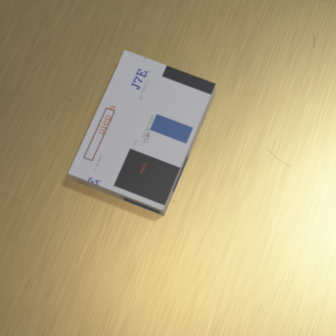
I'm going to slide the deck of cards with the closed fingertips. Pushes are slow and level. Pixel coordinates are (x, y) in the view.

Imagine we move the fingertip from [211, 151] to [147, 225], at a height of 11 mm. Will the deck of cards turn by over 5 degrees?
Yes
